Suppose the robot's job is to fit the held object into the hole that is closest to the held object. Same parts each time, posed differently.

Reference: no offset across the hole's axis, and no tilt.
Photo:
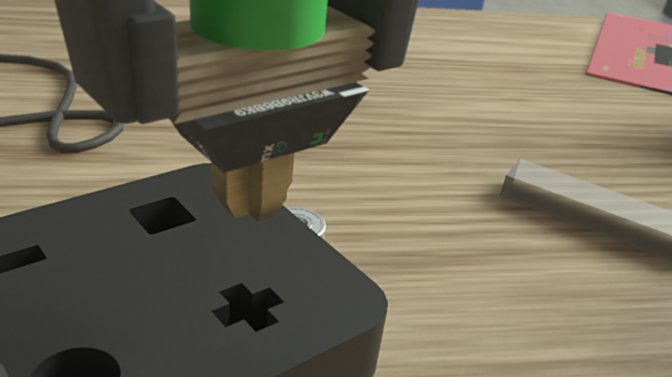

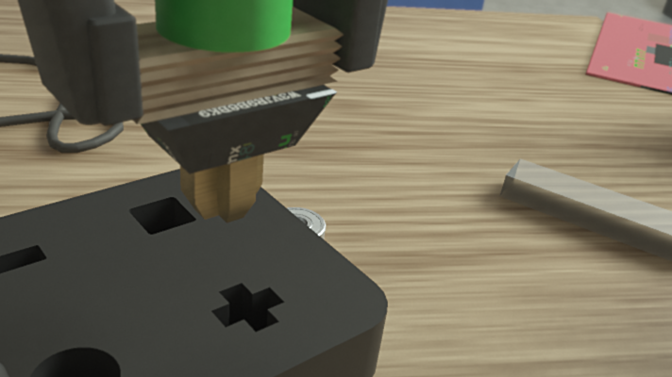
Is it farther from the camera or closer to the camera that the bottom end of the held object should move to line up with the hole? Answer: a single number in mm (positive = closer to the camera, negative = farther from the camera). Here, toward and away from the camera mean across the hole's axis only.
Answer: 0.6

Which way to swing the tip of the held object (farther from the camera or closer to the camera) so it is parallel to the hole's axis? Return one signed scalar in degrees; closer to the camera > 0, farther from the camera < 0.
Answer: 0
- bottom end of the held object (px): (222, 208)
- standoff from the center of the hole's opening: 26.1 mm

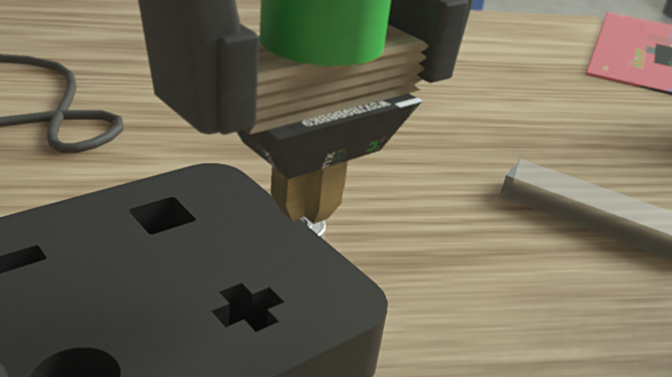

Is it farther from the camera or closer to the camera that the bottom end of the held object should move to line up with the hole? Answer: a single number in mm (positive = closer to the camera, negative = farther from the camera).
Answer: 5.9

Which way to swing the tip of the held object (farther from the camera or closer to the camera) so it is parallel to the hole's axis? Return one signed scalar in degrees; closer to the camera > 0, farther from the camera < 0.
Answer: 0
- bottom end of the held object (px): (306, 209)
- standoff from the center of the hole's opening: 23.2 mm

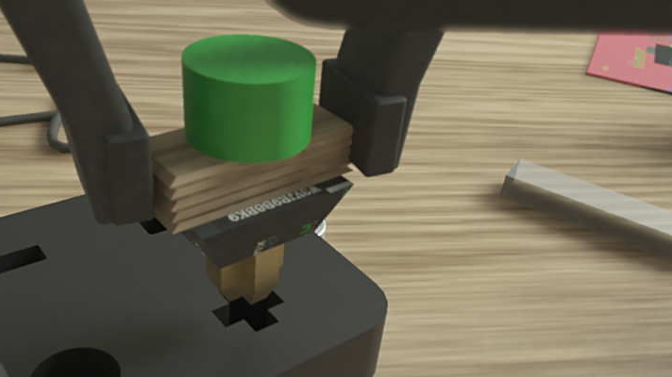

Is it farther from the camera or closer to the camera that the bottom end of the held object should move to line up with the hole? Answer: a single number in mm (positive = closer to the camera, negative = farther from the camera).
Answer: -4.2

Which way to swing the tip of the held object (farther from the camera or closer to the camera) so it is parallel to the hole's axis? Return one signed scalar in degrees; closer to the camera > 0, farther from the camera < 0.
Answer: 0
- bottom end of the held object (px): (244, 287)
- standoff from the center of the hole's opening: 9.1 mm
